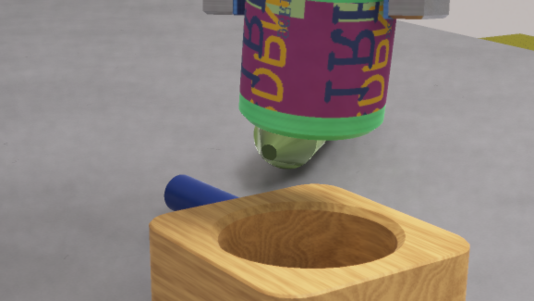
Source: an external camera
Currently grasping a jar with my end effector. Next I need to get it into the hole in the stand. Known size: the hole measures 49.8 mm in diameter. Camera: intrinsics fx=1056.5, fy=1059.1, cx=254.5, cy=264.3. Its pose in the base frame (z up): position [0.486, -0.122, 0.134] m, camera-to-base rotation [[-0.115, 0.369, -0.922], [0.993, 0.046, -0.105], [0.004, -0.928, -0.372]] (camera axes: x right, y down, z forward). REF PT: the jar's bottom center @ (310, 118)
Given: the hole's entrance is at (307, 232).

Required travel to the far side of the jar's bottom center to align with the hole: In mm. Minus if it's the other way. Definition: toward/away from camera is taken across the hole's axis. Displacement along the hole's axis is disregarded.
-21.1
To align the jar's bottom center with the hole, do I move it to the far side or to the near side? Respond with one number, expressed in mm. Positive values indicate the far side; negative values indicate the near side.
-21.1
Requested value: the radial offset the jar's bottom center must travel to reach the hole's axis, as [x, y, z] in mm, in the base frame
[21.0, 1.2, 0.0]
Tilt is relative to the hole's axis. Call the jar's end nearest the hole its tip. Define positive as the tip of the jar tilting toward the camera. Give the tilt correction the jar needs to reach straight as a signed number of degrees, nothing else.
4
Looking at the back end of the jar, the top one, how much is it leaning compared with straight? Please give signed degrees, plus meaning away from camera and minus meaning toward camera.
-4°
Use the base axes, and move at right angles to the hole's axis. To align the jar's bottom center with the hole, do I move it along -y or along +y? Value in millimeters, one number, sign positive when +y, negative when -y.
+1.2
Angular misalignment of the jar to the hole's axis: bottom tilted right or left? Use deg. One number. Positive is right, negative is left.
-4
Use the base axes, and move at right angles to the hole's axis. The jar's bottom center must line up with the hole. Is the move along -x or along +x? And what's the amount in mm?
+x, 21.0 mm
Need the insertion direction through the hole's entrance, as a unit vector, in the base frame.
[0.00, 0.00, -1.00]
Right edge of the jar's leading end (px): (375, 123)
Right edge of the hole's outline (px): (397, 234)
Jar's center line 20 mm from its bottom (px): (317, 48)
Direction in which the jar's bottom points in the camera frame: [-0.07, 0.90, 0.44]
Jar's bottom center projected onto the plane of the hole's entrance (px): (308, 207)
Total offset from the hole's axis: 21.1 mm
